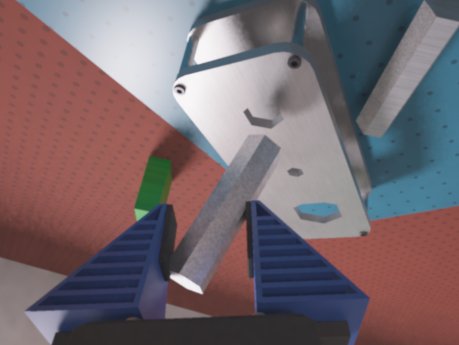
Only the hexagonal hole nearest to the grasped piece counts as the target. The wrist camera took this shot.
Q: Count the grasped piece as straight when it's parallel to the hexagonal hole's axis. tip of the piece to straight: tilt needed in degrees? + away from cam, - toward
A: +2°
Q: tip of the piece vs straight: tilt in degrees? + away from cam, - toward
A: -2°
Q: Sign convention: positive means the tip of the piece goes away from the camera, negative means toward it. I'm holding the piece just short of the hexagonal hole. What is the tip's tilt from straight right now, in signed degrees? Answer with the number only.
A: -2
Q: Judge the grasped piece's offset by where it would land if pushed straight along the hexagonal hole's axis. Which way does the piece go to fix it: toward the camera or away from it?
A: Toward the camera, 4 mm.
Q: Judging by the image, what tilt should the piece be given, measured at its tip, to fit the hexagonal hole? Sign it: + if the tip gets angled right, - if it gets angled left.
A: -19°
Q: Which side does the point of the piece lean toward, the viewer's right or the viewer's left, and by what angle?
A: The viewer's right, 19°
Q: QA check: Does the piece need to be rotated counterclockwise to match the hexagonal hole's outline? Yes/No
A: Yes
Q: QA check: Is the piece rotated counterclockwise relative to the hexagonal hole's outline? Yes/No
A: No
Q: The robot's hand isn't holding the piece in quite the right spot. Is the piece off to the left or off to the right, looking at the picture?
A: It's off to the right.
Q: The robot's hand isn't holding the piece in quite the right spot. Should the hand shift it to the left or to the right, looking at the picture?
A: It should shift it to the left.
